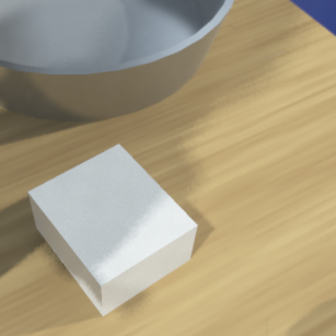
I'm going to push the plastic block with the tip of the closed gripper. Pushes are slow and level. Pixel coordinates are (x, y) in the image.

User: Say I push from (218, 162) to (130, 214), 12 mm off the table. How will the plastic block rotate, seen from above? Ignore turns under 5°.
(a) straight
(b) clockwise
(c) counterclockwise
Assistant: a
